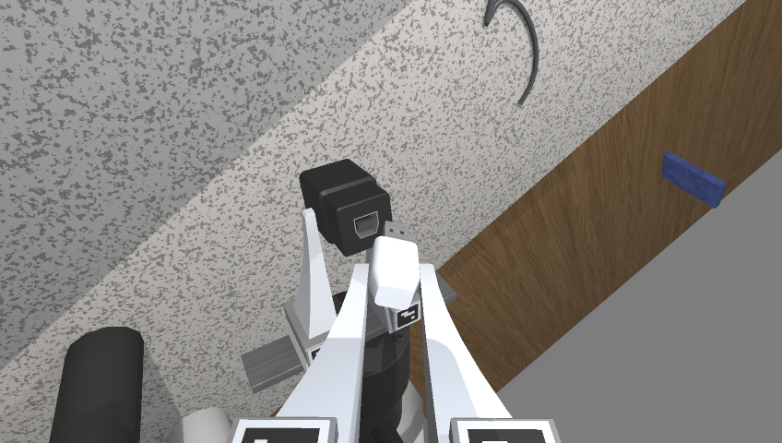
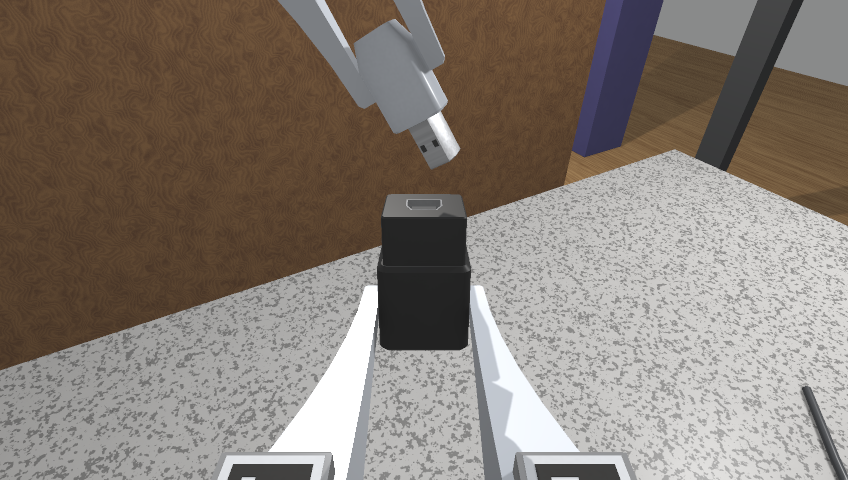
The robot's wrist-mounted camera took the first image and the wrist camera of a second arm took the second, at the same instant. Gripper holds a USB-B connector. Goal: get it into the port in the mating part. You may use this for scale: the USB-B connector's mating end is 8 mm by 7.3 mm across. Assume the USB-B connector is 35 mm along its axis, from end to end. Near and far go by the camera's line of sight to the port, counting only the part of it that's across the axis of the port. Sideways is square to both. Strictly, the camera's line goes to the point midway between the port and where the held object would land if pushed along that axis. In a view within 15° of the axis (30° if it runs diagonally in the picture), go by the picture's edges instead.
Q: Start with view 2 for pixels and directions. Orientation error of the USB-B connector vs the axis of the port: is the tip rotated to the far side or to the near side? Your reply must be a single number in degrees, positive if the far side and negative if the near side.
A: 1.1

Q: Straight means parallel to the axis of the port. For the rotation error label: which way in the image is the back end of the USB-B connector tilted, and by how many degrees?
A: Left, 28.9°

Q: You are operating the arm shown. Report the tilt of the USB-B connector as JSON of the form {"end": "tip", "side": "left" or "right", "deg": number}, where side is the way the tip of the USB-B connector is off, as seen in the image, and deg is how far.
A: {"end": "tip", "side": "right", "deg": 28.9}

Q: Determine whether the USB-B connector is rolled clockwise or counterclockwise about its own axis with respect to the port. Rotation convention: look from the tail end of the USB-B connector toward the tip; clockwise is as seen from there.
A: clockwise

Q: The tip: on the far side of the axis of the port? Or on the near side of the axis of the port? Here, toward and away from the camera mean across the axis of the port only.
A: far side

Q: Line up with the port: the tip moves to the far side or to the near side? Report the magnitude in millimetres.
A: near side, 1.4 mm
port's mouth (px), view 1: (367, 225)
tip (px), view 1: (394, 231)
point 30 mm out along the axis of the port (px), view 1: (408, 265)
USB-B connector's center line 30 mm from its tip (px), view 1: (393, 287)
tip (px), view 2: (444, 160)
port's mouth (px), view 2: (424, 204)
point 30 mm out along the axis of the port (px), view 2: (424, 85)
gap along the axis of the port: 11.5 mm
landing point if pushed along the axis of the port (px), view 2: (443, 203)
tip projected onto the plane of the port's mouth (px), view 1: (379, 218)
